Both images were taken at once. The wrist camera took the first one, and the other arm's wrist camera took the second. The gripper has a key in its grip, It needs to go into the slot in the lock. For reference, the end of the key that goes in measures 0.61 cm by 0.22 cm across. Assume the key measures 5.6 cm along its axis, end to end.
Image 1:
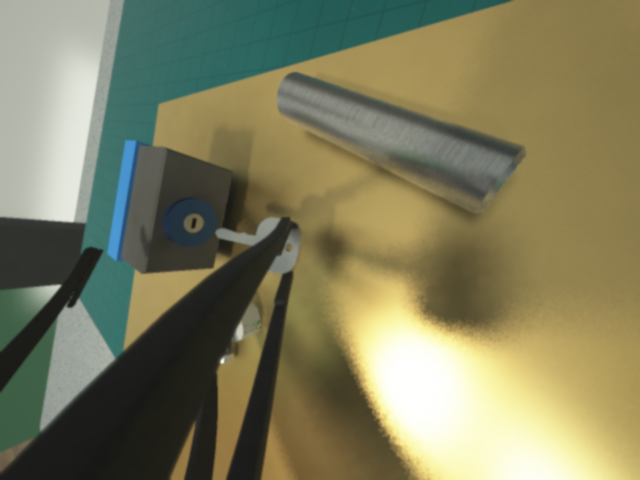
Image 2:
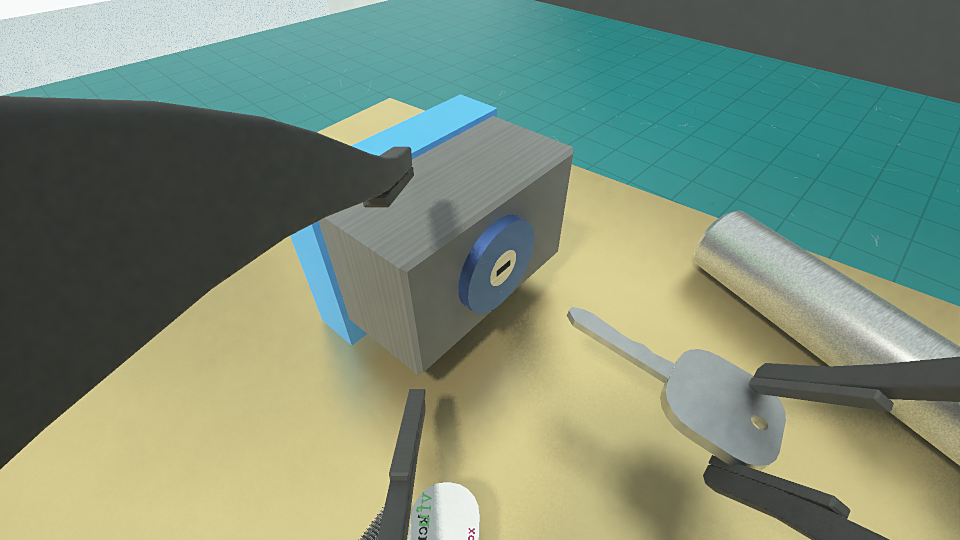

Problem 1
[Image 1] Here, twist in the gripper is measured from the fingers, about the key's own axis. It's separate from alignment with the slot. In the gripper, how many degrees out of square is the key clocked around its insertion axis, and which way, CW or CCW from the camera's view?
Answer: 27° CW

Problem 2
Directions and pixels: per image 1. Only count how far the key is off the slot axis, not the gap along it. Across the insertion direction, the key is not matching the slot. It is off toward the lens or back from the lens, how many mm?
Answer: Back from the lens, 1.3 mm.

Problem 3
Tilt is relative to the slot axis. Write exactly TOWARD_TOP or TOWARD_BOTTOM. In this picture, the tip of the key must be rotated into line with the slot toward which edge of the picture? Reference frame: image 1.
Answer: TOWARD_TOP

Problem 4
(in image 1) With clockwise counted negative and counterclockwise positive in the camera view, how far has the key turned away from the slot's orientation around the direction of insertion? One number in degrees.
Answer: -6°

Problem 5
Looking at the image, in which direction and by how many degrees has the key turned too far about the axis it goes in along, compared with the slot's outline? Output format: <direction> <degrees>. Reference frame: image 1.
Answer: clockwise 6

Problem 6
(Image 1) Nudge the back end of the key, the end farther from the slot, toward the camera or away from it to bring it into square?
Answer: Toward the camera
